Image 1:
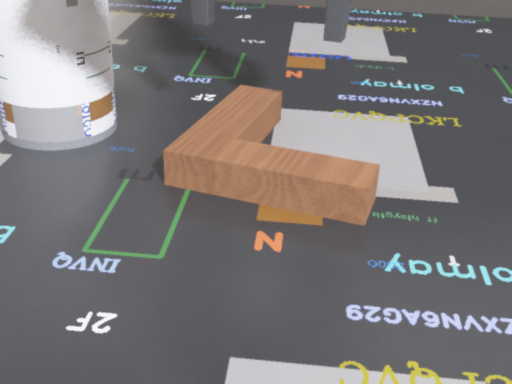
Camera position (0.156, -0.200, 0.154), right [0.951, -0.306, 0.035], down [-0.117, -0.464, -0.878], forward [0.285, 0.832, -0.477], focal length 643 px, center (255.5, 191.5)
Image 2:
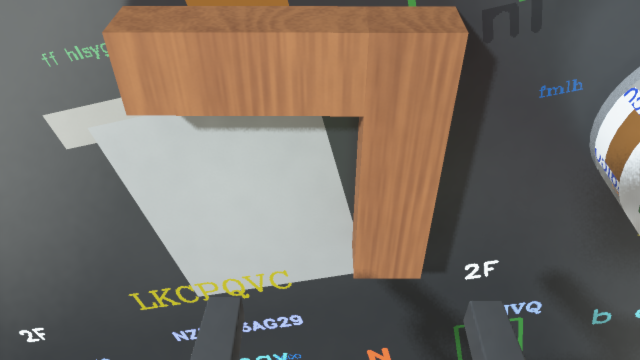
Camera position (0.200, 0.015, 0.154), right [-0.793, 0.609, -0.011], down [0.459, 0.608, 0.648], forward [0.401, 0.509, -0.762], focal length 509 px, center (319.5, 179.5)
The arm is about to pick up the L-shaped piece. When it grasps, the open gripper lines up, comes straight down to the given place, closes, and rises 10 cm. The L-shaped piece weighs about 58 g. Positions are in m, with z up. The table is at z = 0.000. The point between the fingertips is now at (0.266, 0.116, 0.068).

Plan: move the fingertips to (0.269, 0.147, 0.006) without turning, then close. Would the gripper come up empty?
No
